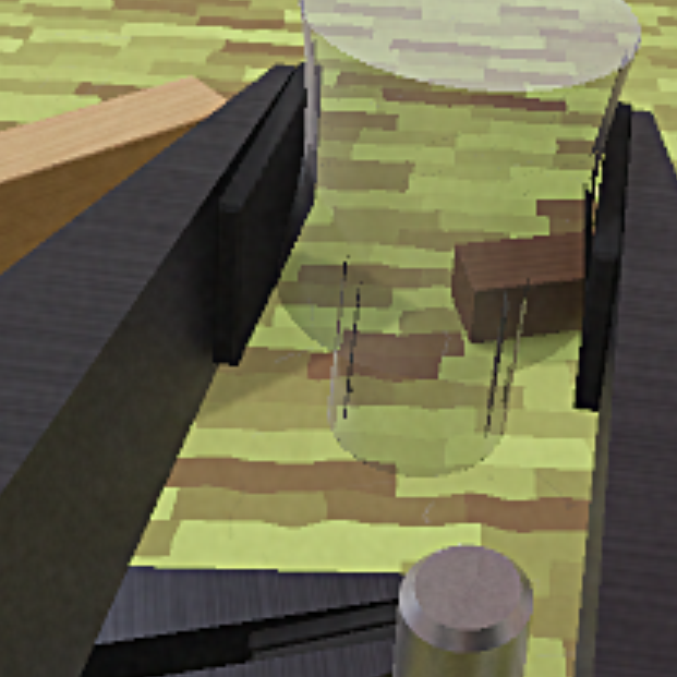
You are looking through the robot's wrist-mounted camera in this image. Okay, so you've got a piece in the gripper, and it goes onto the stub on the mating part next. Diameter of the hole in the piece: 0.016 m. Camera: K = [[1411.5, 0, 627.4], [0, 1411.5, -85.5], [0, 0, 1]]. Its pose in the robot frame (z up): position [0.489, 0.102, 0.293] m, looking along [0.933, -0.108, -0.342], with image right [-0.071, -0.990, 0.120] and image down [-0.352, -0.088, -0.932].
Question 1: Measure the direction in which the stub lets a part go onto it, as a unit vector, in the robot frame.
[0.00, 0.00, -1.00]
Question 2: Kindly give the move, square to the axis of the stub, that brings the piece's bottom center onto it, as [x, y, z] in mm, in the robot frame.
[-3.2, -7.3, 0.0]
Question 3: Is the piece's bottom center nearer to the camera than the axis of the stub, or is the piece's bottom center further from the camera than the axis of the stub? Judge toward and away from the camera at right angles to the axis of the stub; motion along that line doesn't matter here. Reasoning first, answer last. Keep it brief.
Bottom at [417, 414], stub at [467, 585]
Gap along the axis ≈ 20.6 mm
Pushed straight on, it lands at [405, 561]
Its miss has a component of 21.5 px further from the camera
Scale that way ≈ 6.94 px/mm
Offset = 21.5 / 6.94 = 3.1 mm
=> further
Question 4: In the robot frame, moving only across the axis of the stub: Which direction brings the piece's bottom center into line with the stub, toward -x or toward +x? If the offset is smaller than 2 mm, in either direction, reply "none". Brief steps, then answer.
Move to the right ≈ 7.4 mm, along [-0.02, -1.00, 0.00]
Move further from the camera ≈ -3.1 mm, along [1.00, -0.02, 0.00]
x: 7.4 × -0.02 + -3.1 × 1.0 = -3.2 mm
=> -x
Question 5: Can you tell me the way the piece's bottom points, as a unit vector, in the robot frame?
[0.00, 0.04, -1.00]
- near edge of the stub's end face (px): [464, 629]
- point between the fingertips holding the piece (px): [460, 150]
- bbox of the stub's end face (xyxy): [414, 545, 521, 629]
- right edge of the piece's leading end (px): [505, 423]
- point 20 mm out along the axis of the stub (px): [483, 443]
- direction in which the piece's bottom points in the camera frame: [-0.16, 0.93, 0.34]
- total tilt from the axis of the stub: 2°
